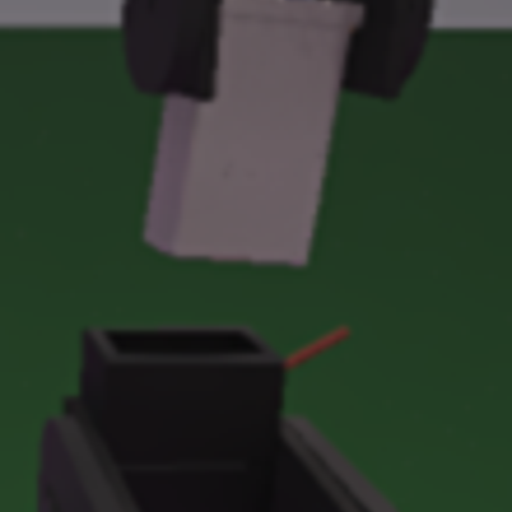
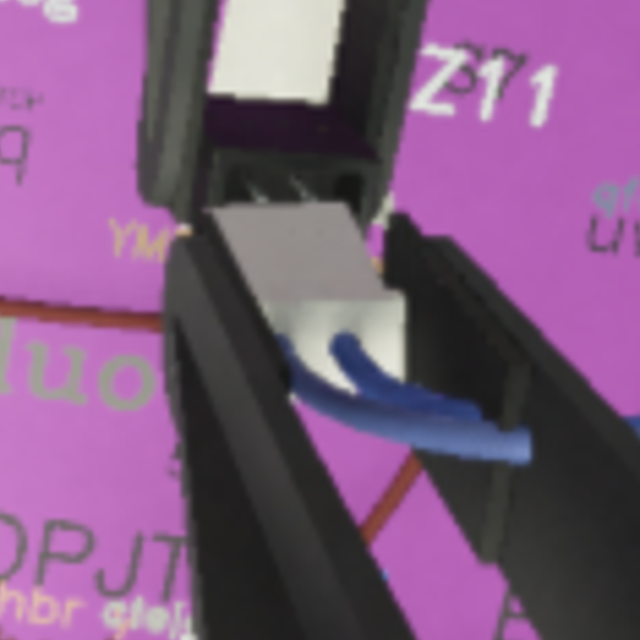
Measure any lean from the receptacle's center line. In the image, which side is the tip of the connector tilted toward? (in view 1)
Left
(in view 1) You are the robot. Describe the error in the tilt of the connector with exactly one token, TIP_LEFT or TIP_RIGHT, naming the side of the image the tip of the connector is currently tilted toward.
TIP_LEFT
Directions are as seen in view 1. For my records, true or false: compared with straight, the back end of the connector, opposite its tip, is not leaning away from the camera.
False
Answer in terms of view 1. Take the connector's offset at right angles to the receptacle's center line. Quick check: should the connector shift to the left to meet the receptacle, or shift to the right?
It should shift to the left.
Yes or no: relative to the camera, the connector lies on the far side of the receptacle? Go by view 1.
Yes
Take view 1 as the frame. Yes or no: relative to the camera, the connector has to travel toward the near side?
Yes
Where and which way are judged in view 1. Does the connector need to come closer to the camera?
Yes.
